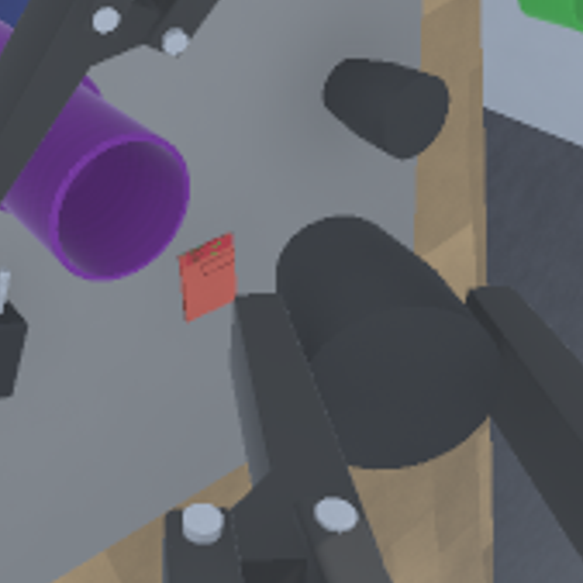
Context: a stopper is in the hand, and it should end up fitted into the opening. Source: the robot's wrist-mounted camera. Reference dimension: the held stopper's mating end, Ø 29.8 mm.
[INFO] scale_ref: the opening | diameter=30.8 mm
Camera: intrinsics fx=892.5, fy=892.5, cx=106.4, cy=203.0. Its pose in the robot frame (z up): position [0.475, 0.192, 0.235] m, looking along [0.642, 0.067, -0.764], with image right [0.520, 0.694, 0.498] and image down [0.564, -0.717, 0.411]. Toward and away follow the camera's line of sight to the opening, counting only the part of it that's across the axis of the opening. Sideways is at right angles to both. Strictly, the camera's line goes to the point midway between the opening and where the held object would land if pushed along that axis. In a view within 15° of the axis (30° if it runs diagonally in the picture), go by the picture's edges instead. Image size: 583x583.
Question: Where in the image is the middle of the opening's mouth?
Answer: [123, 210]
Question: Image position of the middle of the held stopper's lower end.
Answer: [335, 268]
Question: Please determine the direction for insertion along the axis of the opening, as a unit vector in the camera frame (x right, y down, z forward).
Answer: [-0.50, -0.41, 0.76]
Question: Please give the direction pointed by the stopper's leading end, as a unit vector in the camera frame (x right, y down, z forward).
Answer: [-0.04, -0.46, 0.89]
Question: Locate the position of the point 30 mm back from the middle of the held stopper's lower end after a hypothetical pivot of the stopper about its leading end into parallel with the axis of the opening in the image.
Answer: [462, 353]
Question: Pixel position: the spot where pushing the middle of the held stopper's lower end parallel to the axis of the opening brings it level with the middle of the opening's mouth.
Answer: [219, 189]
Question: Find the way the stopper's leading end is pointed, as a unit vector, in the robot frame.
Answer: [0.29, 0.36, -0.89]
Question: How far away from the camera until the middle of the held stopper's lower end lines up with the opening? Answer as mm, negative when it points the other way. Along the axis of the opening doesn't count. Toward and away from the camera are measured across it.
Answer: -19.0
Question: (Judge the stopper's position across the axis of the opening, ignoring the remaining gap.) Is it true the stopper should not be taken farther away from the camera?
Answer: Yes
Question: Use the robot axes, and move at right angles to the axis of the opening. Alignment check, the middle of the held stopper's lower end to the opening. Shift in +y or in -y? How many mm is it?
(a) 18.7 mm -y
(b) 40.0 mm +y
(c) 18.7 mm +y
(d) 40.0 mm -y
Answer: a
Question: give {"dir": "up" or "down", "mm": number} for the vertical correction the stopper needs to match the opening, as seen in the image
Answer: {"dir": "down", "mm": 15.6}
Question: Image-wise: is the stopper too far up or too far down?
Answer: Too far up
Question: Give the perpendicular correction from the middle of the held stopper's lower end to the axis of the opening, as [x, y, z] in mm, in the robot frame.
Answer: [-15.9, -18.7, 0.0]
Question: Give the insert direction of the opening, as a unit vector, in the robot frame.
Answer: [0.00, 0.00, -1.00]
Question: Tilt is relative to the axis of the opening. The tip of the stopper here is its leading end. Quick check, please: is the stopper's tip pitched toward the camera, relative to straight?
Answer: No
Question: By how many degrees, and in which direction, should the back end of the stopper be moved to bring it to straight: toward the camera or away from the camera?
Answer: 21°, away from the camera
